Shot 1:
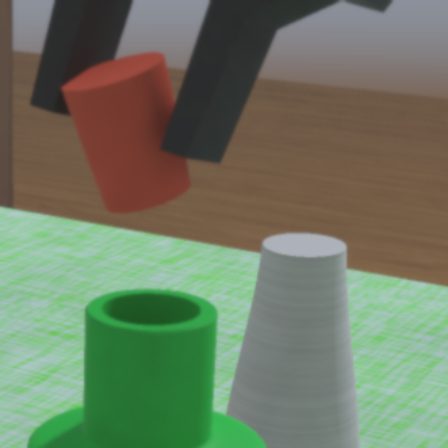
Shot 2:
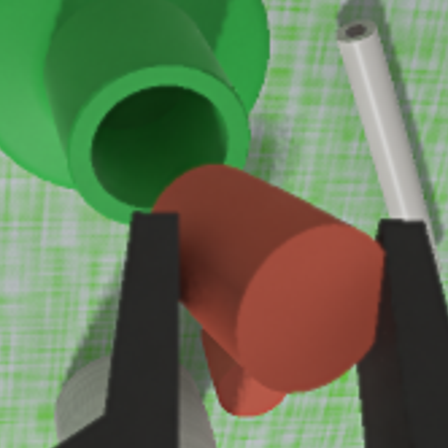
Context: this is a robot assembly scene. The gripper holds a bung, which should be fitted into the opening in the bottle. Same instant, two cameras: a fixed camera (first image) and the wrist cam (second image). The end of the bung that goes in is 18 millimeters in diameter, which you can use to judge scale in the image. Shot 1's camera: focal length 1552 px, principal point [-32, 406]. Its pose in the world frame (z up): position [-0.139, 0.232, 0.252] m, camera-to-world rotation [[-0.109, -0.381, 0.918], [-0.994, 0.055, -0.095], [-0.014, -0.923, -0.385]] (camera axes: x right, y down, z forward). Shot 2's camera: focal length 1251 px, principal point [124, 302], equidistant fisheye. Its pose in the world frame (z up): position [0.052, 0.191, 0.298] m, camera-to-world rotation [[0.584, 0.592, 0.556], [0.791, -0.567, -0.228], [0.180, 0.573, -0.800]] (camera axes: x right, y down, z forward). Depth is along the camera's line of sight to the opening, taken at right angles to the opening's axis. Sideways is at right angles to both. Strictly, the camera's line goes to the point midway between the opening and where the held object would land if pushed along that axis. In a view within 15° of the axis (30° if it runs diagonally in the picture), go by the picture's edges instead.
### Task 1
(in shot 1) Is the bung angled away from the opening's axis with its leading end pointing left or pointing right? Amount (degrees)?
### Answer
Right, 17°

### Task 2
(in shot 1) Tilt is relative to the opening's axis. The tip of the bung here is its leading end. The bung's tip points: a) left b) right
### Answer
b

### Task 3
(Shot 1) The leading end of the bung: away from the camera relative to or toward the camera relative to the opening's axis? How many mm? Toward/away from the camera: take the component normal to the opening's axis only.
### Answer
Toward, 0.5 mm

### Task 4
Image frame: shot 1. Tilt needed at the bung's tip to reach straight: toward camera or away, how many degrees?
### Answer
Toward, 2°

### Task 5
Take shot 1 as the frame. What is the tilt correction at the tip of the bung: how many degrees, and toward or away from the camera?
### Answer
2° toward the camera
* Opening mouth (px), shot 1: [151, 308]
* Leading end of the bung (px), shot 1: [148, 195]
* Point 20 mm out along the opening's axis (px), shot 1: [154, 206]
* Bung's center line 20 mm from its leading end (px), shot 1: [118, 92]
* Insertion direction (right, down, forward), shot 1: [0.01, 0.92, 0.38]
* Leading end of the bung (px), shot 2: [206, 229]
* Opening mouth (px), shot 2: [160, 148]
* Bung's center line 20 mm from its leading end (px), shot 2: [296, 296]
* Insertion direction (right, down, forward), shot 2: [-0.18, -0.57, 0.80]
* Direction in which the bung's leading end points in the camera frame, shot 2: [-0.42, -0.40, 0.82]
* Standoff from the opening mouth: 22.2 mm
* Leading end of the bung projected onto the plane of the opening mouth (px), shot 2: [167, 141]
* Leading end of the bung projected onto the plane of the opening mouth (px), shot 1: [144, 309]

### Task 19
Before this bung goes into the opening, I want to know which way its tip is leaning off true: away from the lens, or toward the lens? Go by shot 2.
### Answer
Away from the lens

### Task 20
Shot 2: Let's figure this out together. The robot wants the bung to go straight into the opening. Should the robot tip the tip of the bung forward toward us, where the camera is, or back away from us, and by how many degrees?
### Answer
Forward toward us, 3 degrees.
